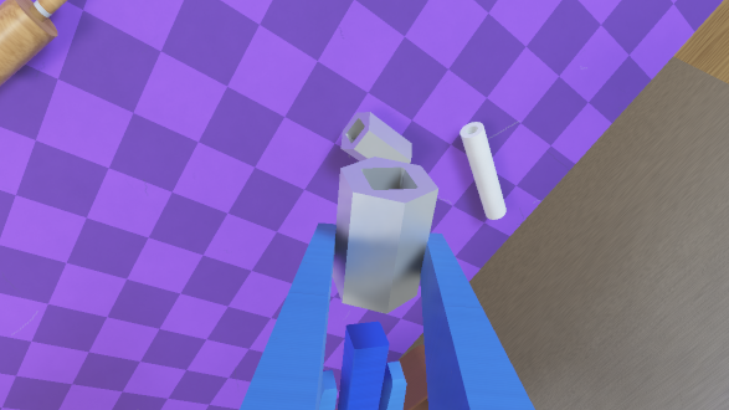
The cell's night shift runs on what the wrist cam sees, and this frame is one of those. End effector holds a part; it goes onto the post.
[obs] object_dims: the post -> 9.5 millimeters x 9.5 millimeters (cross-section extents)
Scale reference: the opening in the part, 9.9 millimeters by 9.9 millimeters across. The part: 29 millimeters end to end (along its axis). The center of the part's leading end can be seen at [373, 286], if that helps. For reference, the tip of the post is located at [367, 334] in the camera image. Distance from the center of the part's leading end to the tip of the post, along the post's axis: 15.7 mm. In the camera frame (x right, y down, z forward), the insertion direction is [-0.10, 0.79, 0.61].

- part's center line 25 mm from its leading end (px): [386, 194]
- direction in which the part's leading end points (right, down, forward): [-0.10, 0.78, 0.61]

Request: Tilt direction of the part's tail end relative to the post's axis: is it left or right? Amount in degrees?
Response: right, 0.1°
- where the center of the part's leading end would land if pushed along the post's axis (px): [367, 334]
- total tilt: 0.4°
